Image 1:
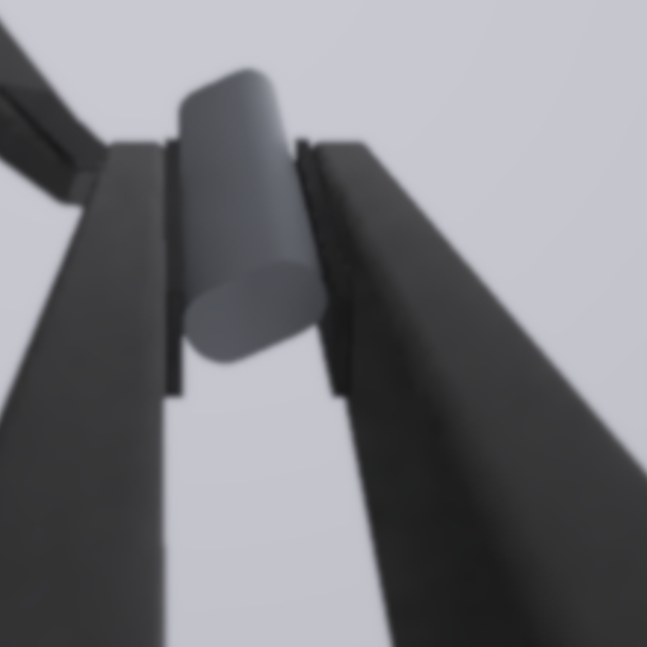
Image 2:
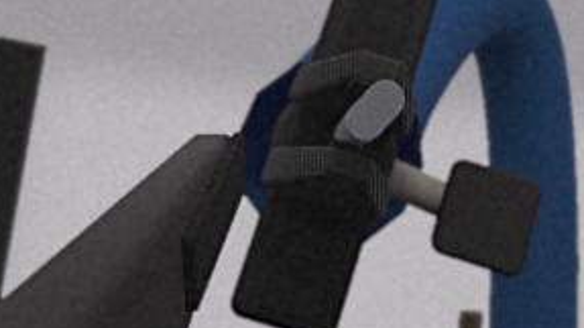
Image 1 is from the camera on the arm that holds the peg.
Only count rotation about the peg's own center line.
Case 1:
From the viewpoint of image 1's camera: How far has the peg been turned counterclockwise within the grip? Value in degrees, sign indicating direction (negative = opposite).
26
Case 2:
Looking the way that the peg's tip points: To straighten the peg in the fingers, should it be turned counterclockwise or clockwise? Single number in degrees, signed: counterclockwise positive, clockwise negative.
-26
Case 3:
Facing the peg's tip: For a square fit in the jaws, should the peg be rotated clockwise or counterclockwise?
Counterclockwise
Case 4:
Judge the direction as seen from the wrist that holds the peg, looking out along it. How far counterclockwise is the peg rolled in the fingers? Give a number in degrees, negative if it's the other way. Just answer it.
26
